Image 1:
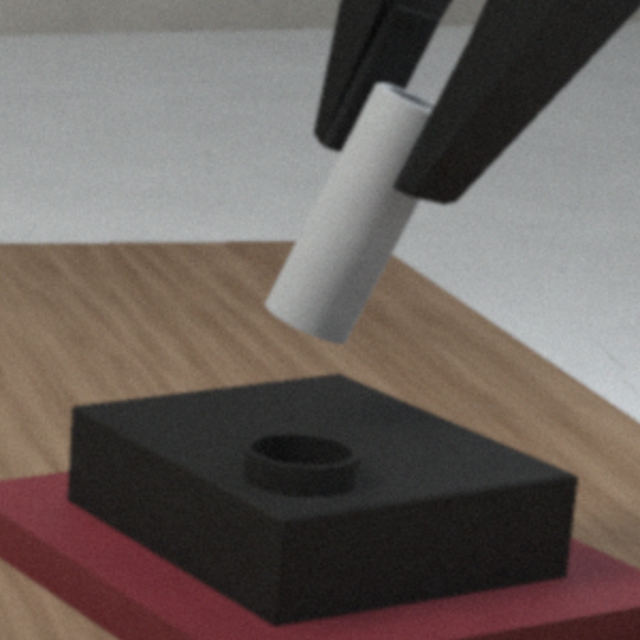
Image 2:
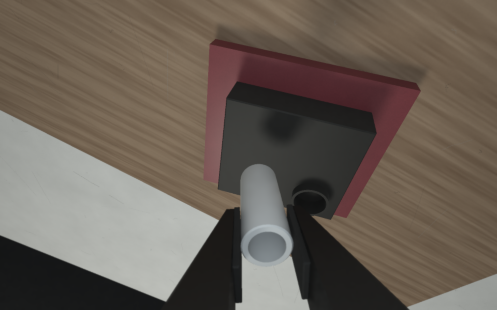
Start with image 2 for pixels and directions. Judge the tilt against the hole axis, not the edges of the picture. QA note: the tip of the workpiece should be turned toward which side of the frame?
Right
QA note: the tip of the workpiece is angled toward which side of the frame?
Left
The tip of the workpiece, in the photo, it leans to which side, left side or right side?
left
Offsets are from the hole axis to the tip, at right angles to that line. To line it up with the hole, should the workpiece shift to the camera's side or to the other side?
the other side
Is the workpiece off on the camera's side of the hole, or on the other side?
the camera's side
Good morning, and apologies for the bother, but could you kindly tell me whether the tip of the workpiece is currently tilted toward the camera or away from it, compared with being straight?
Away
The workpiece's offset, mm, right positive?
-32 mm
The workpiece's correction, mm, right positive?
32 mm
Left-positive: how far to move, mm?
-32 mm
